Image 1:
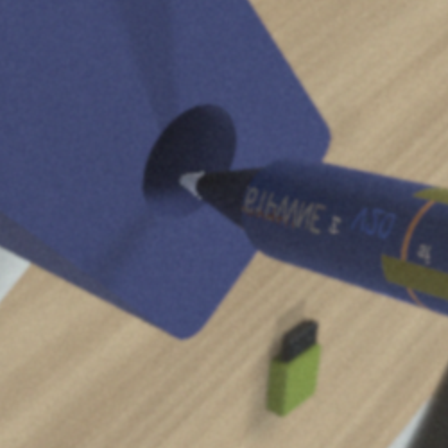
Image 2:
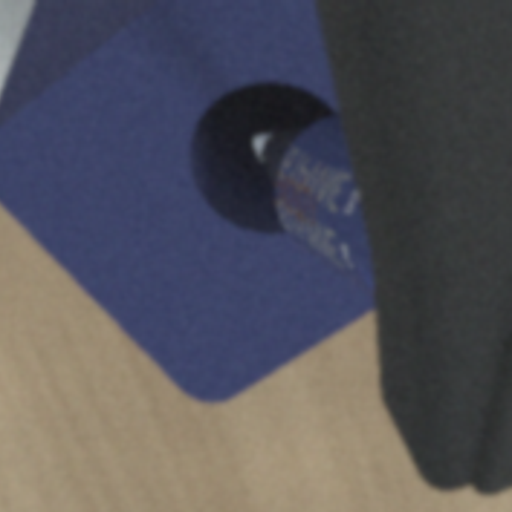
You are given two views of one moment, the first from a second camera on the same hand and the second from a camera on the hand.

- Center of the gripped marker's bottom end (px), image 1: [184, 180]
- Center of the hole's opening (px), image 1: [191, 162]
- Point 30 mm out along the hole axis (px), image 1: [349, 237]
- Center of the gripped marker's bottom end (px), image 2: [260, 142]
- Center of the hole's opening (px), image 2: [271, 160]
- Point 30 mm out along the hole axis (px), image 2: [253, 297]
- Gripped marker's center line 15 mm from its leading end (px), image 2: [299, 164]
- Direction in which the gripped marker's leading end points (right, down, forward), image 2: [-0.29, -0.44, 0.85]
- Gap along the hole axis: 2 mm
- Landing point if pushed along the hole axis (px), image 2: [261, 135]
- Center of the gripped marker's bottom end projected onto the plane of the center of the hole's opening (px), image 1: [176, 175]

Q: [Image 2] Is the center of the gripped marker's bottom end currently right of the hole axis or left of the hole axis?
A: Left

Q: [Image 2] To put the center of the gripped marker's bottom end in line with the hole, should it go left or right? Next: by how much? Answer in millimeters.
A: Right, 2 mm

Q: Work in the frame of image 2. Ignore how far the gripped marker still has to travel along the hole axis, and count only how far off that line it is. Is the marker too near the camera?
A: Yes

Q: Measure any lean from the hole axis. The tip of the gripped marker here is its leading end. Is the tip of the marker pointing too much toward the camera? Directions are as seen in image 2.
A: No

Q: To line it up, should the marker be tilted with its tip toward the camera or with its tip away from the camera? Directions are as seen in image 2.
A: Tilt it 21° with its tip toward the camera.
